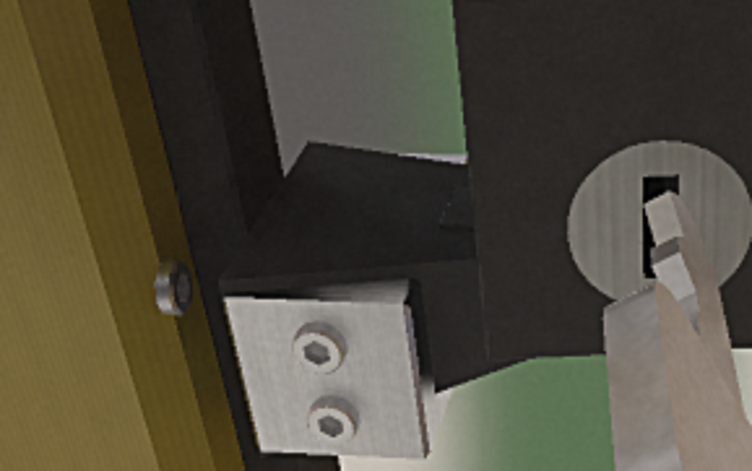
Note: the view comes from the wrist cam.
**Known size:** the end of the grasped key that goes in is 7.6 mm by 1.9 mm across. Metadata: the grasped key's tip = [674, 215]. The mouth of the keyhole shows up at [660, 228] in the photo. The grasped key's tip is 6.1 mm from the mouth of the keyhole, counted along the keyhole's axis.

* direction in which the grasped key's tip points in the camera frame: [-0.04, -0.65, 0.76]

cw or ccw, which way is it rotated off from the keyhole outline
ccw

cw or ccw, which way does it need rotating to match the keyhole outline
cw
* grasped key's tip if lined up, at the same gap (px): [667, 270]
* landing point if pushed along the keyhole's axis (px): [667, 174]

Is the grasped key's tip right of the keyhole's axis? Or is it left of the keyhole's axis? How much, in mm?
right, 1.1 mm

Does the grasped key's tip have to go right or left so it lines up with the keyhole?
left

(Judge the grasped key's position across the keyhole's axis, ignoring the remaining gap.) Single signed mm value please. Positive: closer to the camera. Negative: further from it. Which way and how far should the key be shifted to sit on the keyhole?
-4.1
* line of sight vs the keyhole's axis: 29 degrees
